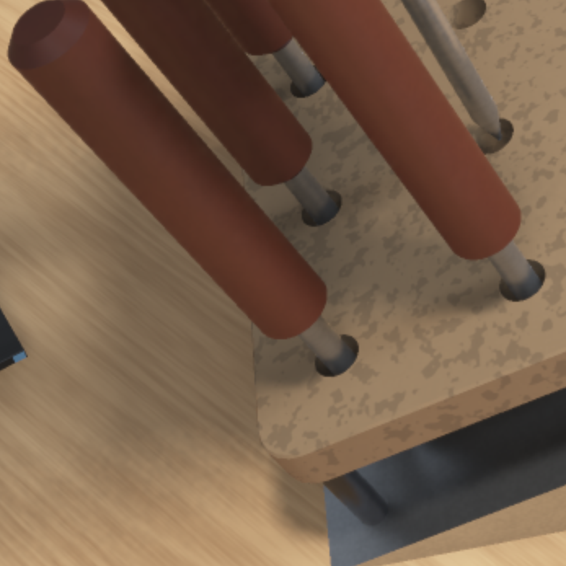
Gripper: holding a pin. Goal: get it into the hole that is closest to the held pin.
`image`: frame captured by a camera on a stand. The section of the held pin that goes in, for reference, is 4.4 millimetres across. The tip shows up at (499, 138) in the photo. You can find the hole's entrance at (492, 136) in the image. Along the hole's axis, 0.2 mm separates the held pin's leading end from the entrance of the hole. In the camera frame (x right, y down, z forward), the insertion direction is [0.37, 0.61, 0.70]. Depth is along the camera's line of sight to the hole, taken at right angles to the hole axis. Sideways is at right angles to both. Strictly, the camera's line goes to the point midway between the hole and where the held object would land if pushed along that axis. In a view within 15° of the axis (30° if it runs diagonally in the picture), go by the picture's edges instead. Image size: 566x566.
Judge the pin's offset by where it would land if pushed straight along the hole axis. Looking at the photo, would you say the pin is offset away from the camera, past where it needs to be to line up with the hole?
No

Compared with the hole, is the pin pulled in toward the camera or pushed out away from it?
Pulled in

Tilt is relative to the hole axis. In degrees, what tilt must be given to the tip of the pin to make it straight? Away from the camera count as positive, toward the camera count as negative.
-2°

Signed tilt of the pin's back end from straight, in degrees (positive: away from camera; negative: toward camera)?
-2°

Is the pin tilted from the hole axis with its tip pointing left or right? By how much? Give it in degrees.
2° left

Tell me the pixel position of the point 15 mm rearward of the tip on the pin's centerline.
(464, 78)

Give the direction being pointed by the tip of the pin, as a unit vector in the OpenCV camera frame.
[0.33, 0.61, 0.72]

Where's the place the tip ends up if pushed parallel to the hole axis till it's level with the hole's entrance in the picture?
(500, 139)
